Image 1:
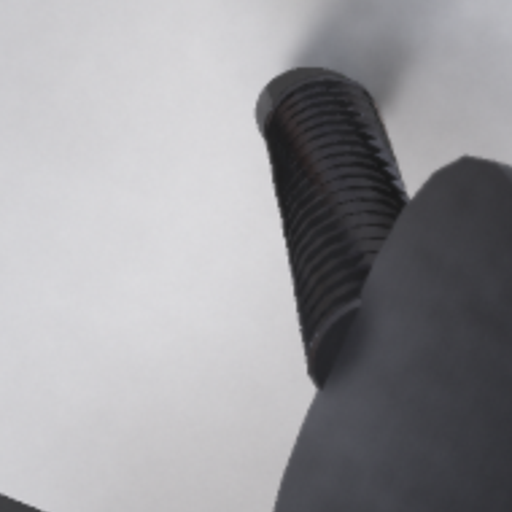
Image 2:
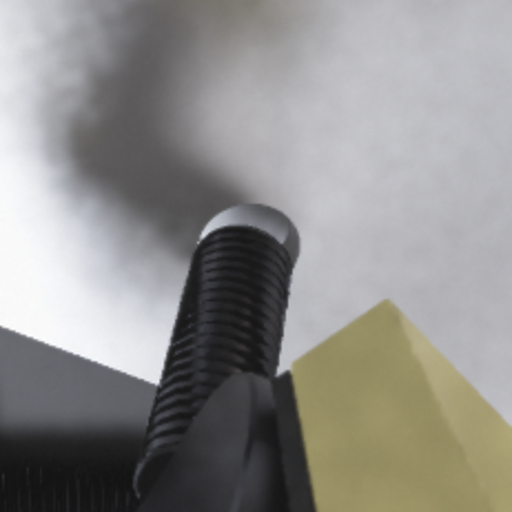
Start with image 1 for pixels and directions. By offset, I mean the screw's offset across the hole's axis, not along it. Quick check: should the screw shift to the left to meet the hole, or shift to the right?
It should shift to the left.

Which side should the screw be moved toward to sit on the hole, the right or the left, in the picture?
left

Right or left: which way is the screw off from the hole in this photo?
It's off to the right.

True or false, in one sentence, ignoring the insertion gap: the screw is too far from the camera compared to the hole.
False, it is not too far from the camera.

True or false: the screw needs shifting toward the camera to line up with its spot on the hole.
False

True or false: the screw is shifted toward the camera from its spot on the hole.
True

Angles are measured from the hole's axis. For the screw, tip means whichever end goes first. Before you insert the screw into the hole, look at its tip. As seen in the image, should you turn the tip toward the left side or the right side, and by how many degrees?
The right side, 13 degrees

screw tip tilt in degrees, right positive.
-13

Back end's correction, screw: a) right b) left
b

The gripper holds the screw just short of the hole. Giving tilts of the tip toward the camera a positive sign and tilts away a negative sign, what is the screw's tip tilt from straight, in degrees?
-9°

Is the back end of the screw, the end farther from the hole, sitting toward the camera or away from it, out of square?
Toward the camera

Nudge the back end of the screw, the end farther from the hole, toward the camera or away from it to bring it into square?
Away from it
